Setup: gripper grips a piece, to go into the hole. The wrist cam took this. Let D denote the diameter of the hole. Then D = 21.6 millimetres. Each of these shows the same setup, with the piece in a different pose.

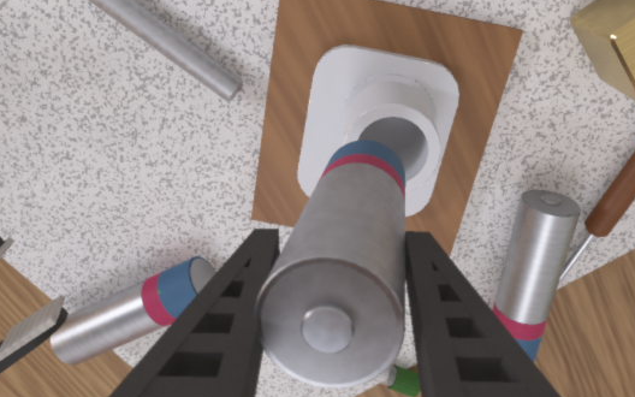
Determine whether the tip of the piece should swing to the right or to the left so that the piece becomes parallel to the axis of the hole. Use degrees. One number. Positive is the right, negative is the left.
-4

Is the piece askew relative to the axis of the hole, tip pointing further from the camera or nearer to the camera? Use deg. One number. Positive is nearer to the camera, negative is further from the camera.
-8

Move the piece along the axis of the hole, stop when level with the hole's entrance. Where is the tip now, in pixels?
(365, 148)

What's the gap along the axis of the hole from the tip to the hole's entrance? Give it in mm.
21.5 mm

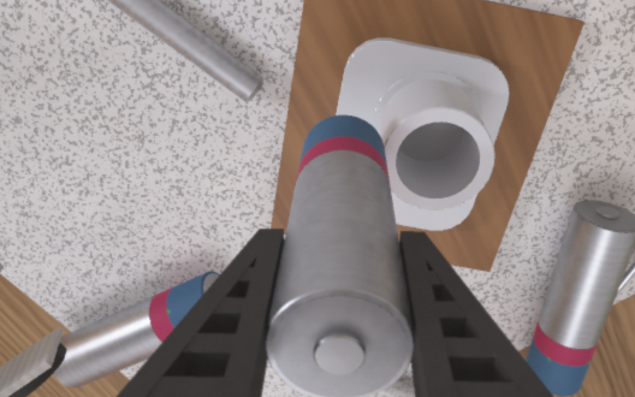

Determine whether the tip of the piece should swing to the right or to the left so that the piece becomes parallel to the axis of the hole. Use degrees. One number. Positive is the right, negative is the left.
+2

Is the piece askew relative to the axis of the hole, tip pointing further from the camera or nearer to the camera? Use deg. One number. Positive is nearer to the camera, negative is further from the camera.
+1

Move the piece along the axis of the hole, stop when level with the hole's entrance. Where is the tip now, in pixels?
(343, 152)

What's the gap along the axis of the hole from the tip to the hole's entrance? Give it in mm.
0.8 mm

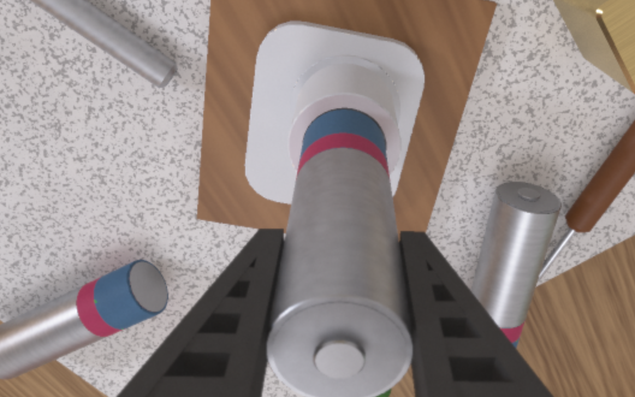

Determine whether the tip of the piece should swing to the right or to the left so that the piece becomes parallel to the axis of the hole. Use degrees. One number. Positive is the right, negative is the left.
0

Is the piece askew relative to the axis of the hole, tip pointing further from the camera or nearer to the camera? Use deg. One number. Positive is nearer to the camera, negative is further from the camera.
0

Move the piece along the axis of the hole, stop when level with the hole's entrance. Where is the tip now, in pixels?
(343, 147)

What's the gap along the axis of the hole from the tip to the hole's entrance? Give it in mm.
0.6 mm

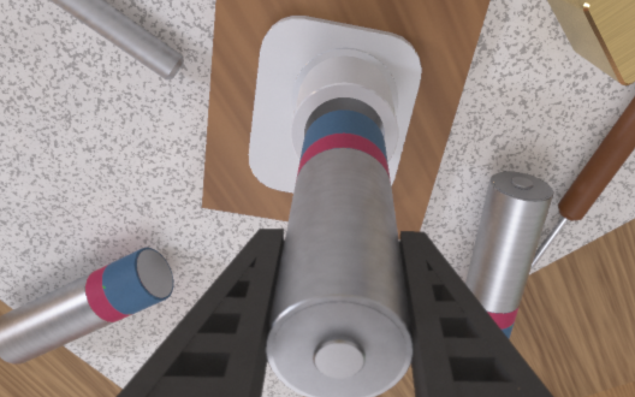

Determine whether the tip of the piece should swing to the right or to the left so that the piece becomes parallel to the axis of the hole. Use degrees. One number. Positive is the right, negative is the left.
0

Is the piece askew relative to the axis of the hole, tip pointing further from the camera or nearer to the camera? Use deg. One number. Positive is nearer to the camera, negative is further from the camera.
0

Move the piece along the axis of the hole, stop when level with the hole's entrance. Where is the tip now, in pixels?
(344, 135)

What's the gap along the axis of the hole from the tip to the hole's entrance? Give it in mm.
8.1 mm

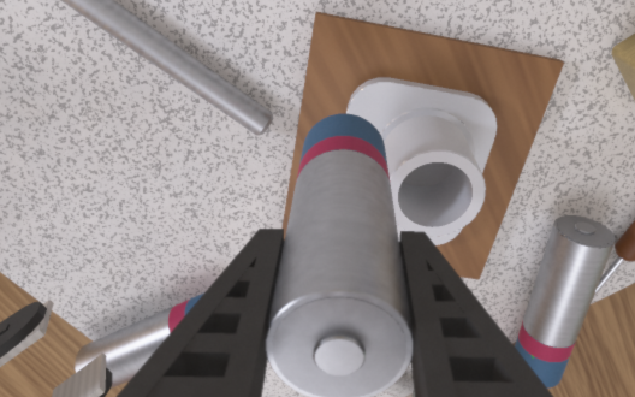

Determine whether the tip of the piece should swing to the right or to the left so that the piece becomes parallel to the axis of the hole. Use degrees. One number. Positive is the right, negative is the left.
0

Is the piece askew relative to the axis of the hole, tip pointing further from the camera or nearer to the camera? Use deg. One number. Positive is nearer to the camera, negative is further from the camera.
-2

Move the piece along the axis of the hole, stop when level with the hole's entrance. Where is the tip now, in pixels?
(344, 135)

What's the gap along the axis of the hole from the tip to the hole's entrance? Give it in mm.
10.4 mm

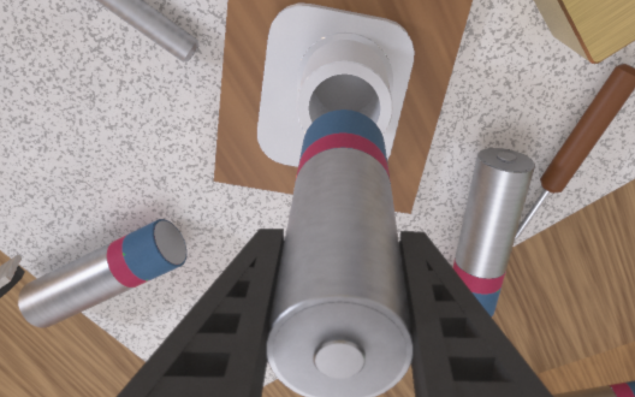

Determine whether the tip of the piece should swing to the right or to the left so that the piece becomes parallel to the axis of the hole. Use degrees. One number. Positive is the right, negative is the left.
0

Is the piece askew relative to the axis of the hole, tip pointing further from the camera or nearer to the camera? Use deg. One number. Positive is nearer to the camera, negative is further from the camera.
0

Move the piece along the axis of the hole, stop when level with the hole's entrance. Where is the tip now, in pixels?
(344, 109)

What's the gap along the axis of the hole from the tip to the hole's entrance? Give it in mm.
28.0 mm

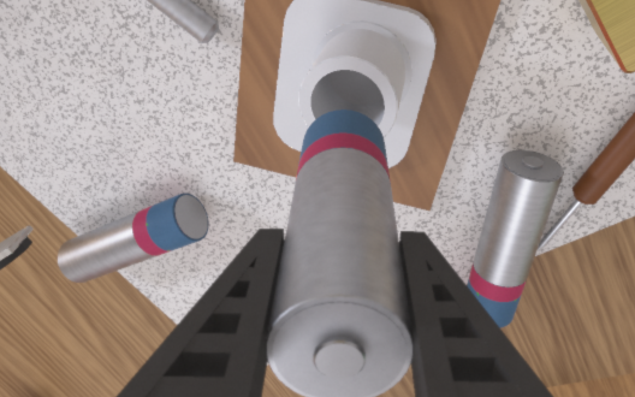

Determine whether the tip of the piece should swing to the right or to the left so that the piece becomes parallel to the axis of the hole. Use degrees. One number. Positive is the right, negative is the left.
+8

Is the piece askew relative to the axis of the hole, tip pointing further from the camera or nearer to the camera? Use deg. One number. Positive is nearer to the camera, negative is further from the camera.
-7

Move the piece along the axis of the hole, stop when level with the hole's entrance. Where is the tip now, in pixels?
(357, 111)

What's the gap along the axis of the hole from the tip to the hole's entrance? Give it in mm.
22.1 mm

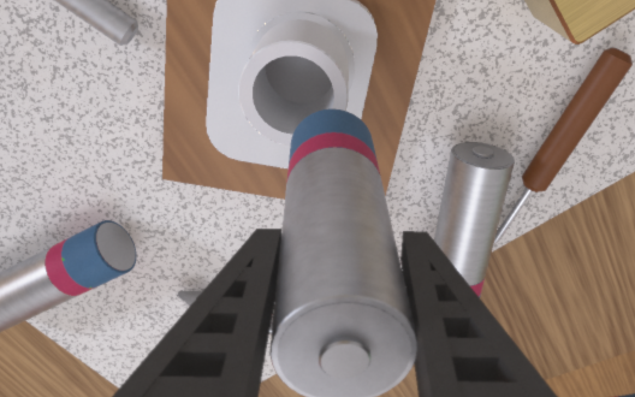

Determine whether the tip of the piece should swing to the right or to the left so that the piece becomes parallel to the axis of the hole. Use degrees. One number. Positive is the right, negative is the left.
+3

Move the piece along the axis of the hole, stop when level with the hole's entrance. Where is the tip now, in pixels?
(333, 130)

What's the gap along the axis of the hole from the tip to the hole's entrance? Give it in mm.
11.3 mm
